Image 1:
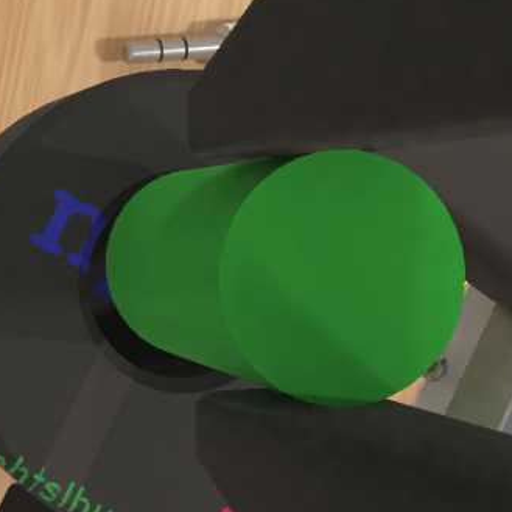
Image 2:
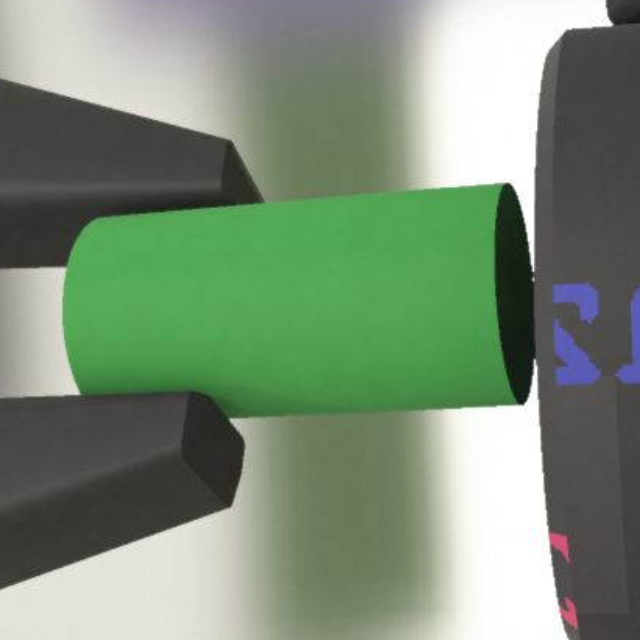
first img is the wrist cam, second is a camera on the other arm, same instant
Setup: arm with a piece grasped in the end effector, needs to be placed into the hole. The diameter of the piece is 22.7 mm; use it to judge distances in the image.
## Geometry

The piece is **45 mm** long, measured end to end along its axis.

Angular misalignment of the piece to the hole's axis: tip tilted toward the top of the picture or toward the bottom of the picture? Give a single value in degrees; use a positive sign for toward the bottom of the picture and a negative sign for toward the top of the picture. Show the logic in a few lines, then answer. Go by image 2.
Tip at (516, 293)
30 mm back along its center line: (240, 311)
If it were straight, that would be at (235, 304)
The difference has a component of 7.8 px toward the bottom of the picture
At about 9.4 px/mm, that's 7.8 / 9.4 = 0.8 mm
Its rear end leans asin(0.8 / 30) = 2° that way, so its tip points toward the top of the picture
Final answer: -2
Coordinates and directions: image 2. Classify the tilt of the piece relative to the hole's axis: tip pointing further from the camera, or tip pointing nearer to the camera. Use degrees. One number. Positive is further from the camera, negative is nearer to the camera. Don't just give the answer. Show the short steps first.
Tip at (516, 293)
30 mm back along its center line: (240, 311)
If it were straight, that would be at (235, 304)
The difference has a component of 4.9 px further from the camera
At about 3.06 px/mm, that's 4.9 / 3.06 = 1.6 mm
Its rear end leans asin(1.6 / 30) = 3° that way, so its tip points nearer to the camera
Final answer: -3
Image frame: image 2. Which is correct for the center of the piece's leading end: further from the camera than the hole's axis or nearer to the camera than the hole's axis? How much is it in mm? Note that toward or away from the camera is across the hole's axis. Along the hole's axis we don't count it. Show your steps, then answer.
Image 2: tip at (516, 293), hole at (567, 312)
Image 1: tip at (197, 263), hole at (186, 281)
Let g be the gap along the axis, d the offset away from image 2's camera, and s the offset downward in image 2
s ≈ -2.1 mm
In image 2 it looks 5.0 mm out along the axis: 1.0 g - 0.08 d = 5.0
In image 1 it looks 1.0 mm out along the axis: 0.34 g - 0.89 d - 0.31 s = 1.0
Solving: g = 5.1 mm, d = 1.6 mm
Final answer: further, 1.6 mm
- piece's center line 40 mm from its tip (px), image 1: (322, 275)
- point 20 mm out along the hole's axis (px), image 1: (247, 289)
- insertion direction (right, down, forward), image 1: [-0.19, 0.00, 0.98]
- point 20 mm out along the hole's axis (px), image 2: (371, 319)
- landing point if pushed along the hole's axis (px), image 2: (567, 291)
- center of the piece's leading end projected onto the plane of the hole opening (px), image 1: (182, 261)
